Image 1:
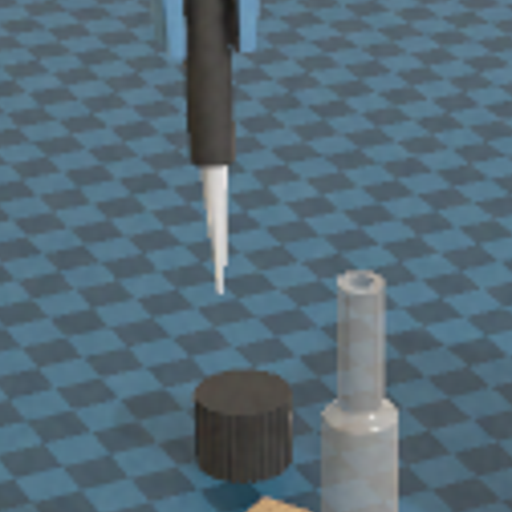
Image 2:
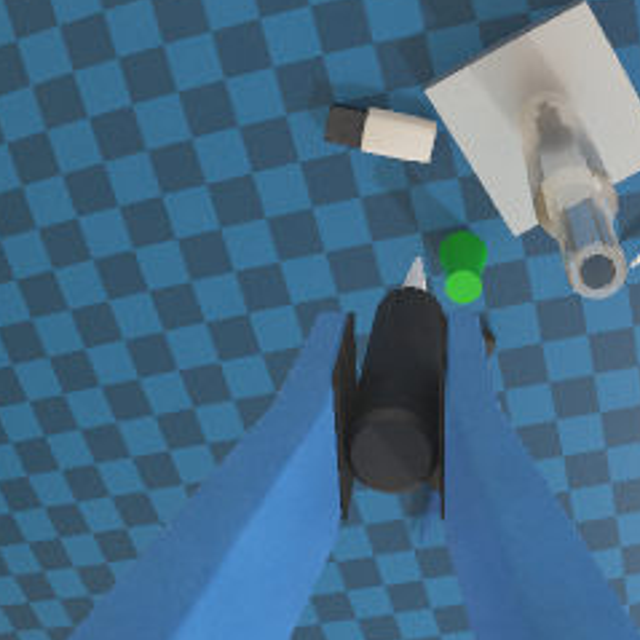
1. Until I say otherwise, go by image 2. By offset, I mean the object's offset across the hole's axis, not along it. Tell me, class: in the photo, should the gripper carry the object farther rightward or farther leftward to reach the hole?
It should carry it farther rightward.

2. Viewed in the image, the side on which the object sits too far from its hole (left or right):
Left

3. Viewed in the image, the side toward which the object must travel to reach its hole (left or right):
Right

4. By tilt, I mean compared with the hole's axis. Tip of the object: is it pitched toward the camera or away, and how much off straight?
Away, 6.9°

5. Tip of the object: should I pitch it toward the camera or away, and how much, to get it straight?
Toward, 6.9°

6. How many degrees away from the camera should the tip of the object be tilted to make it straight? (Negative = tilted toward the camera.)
-6.9°

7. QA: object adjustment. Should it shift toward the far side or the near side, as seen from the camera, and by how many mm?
Far side, 7.0 mm
